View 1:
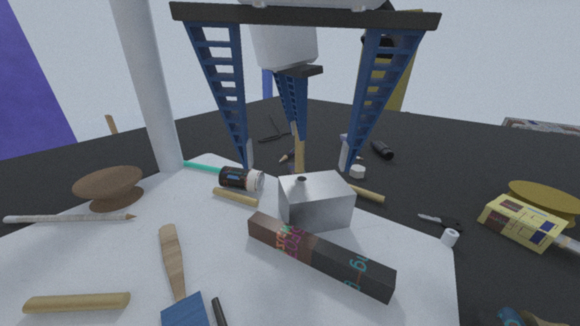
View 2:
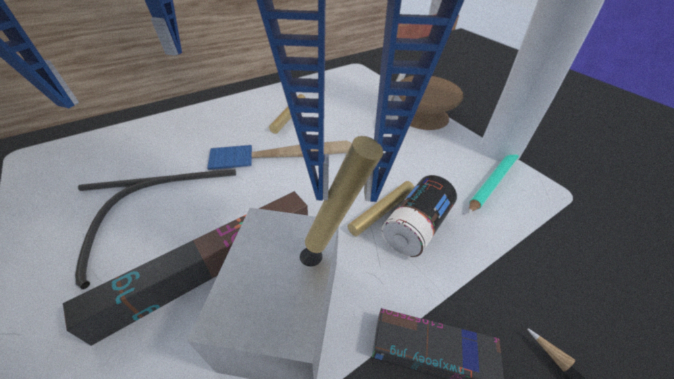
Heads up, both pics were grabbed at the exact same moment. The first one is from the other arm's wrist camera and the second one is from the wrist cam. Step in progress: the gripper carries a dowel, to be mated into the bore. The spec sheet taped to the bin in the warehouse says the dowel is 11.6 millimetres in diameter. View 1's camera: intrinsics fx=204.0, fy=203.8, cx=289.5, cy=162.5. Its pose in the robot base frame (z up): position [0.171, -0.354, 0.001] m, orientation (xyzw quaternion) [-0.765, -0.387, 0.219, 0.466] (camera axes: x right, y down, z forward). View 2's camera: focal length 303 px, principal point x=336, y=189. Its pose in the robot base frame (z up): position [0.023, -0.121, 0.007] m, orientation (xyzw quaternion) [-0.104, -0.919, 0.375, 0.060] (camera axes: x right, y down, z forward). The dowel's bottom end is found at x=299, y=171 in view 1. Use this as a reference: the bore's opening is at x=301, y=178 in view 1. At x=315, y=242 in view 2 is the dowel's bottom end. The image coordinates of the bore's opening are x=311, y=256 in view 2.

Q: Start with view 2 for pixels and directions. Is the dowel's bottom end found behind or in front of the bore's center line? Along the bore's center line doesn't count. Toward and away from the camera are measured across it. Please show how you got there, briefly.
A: View 2: leading end at x=315, y=242, bore at x=311, y=256
View 1: leading end at x=299, y=171, bore at x=301, y=178
Let g be the gap along the axis, d the offset away from view 2's camera, and s the offset to the right in view 2
s ≈ 2.6 mm
In view 2 it looks 6.8 mm out along the axis: 0.53 g + 0.85 d - 0.01 s = 6.8
In view 1 it looks 8.1 mm out along the axis: 0.85 g - 0.29 d + 0.44 s = 8.1
Solving: g = 9.0 mm, d = 2.4 mm
Final answer: behind

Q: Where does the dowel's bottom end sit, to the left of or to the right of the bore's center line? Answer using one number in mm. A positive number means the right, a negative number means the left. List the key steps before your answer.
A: Leading end at x=315, y=242, bore at x=311, y=256
Gap along the axis ≈ 9.0 mm
Pushed straight in, it lands at x=315, y=252
Its miss has a component of 4.9 px to the right
Scale that way ≈ 1.85 px/mm
Offset = 4.9 / 1.85 = 2.6 mm
Final answer: 2.6

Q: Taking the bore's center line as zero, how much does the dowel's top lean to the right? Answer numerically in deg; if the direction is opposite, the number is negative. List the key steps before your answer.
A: Leading end at x=315, y=242
50 mm back along its center line: x=347, y=184
If it were straight, that would be at x=313, y=171
The difference has a component of 33.4 px to the right
At about 2.47 px/mm, that's 33.4 / 2.47 = 13.5 mm
Its top leans asin(13.5 / 50) = 16° that way, so its leading end points to the left
Final answer: 16

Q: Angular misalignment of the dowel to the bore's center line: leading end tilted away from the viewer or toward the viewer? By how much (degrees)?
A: away, 7°
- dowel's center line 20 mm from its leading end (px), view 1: x=299, y=155
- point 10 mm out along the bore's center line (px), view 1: x=302, y=171
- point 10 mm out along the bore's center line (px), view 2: x=310, y=245
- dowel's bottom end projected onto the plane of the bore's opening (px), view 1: x=299, y=178
